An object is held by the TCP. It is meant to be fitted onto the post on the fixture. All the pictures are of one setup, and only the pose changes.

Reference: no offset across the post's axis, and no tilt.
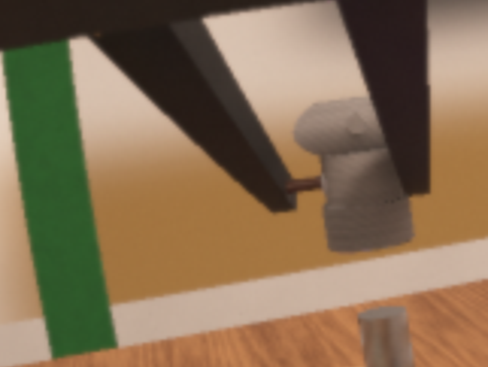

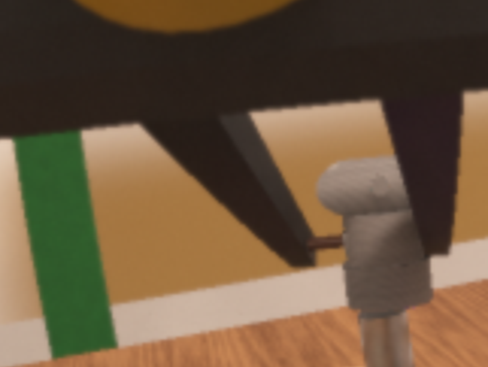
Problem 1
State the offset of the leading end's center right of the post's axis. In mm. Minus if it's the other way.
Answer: 2.6
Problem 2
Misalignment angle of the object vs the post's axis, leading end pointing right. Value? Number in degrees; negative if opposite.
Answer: -2

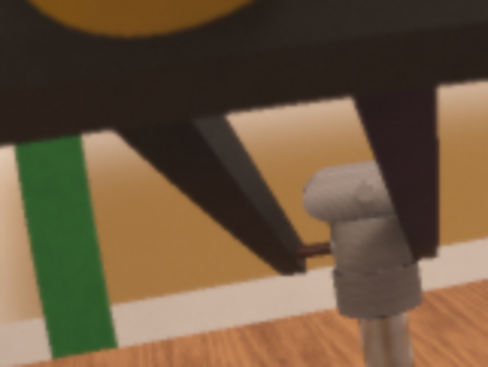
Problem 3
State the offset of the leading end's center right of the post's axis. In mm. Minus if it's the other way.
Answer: 0.0
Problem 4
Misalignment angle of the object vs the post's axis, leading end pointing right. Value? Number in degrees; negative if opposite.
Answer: 0

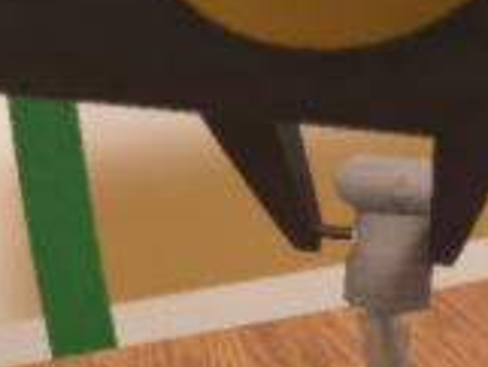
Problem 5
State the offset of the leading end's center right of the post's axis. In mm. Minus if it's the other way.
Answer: 1.5
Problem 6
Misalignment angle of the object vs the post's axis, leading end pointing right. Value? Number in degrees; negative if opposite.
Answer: -13

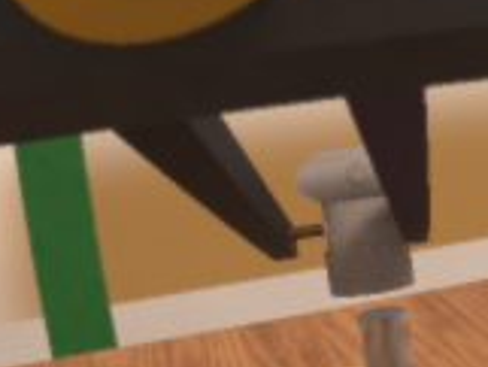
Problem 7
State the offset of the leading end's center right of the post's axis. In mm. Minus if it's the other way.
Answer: -1.4
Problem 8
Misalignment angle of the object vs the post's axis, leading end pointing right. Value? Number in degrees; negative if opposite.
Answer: 0

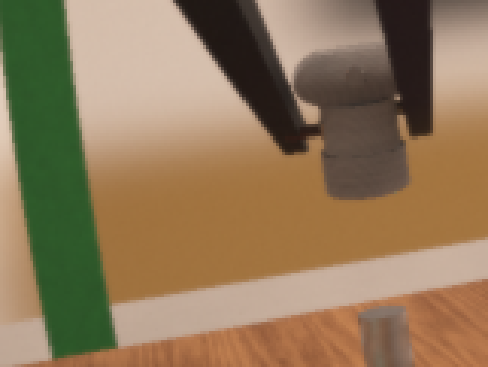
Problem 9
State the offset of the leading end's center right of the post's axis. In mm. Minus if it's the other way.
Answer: 1.2

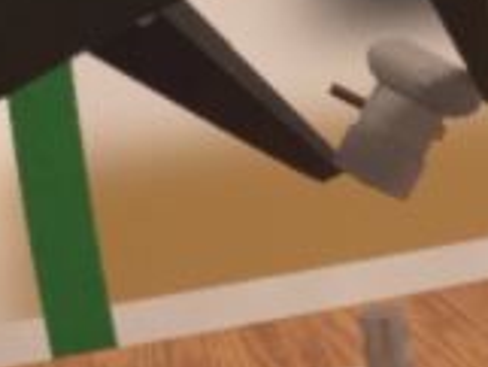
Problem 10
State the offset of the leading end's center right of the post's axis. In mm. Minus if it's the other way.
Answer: 1.5
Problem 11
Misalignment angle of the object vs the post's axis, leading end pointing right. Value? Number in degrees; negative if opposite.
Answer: -35
